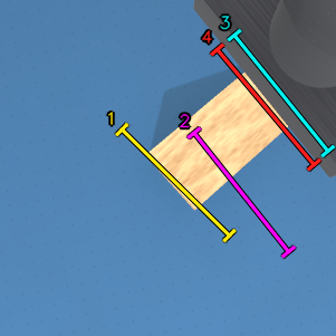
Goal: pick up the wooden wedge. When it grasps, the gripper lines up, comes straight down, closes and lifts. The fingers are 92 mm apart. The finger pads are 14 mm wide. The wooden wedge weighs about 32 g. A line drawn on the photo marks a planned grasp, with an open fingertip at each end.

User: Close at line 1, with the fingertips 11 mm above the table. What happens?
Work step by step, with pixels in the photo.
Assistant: Open fingertips: [121, 129] and [229, 235]
Way in: clear.
The fingers overlap it by 15 mm from their tips.
Width at the pads: 43 mm
Once gripped, the pads press on it head-on.
Weight: about 32 g
Center of mass: [209, 149], 29 mm horizontally from the middle of where it's gripped
The pads can hold that.
Answer: It's held firmly, and lifts cleanly.
